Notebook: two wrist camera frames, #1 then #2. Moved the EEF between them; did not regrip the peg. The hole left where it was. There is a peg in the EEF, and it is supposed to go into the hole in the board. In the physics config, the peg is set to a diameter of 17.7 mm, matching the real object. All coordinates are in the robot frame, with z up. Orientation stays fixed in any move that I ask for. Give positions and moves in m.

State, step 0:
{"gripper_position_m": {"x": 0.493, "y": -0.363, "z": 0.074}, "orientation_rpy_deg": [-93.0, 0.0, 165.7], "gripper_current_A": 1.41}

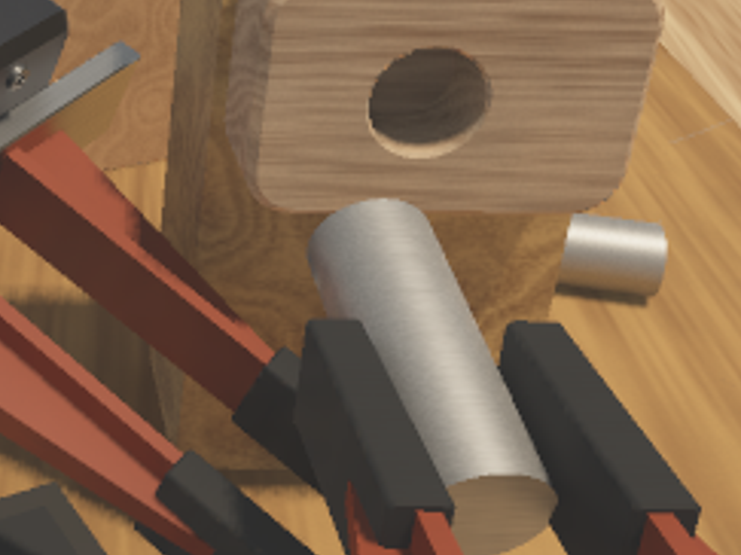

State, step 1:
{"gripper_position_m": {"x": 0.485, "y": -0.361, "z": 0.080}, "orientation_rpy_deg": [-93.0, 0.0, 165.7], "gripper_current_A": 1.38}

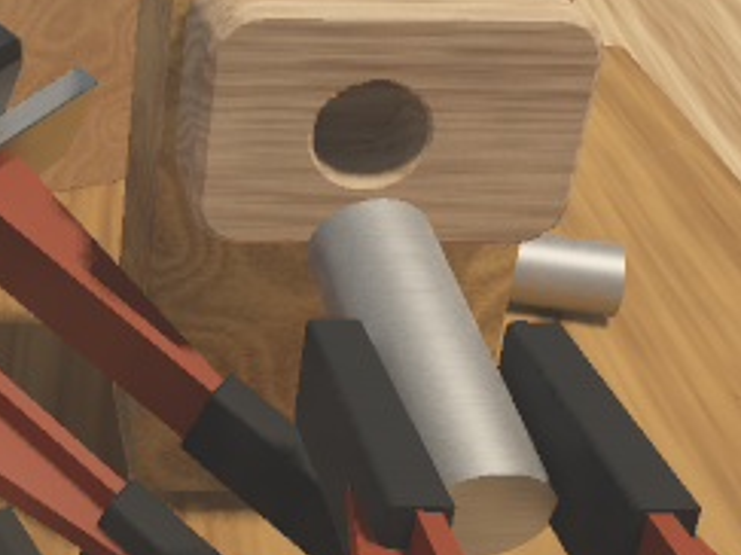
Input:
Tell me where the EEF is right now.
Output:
{"x": 0.485, "y": -0.361, "z": 0.080}
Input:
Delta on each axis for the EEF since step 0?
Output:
{"x": -0.008, "y": 0.002, "z": 0.006}
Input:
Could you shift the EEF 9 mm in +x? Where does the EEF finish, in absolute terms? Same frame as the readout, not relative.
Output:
{"x": 0.494, "y": -0.361, "z": 0.080}
